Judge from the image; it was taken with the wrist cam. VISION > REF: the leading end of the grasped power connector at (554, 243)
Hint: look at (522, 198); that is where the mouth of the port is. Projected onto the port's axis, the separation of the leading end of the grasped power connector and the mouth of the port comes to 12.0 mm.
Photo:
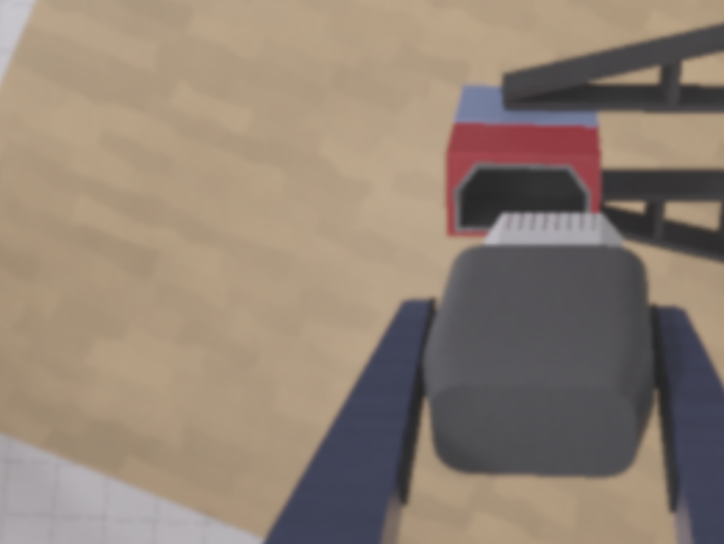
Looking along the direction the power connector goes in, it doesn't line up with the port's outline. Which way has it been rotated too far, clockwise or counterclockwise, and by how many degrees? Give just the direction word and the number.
counterclockwise 4

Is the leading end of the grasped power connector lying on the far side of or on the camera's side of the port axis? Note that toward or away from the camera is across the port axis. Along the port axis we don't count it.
camera's side

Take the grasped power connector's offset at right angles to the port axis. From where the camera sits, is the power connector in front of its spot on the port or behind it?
in front

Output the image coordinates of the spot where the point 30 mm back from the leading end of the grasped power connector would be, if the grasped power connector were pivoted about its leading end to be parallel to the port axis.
(552, 433)

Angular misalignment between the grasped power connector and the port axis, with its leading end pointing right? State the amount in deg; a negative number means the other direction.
4

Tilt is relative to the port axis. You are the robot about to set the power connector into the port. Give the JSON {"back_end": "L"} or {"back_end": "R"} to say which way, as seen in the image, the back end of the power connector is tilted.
{"back_end": "L"}

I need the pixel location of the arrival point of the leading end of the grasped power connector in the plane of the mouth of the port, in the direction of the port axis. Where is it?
(554, 193)

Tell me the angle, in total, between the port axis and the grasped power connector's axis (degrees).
4°
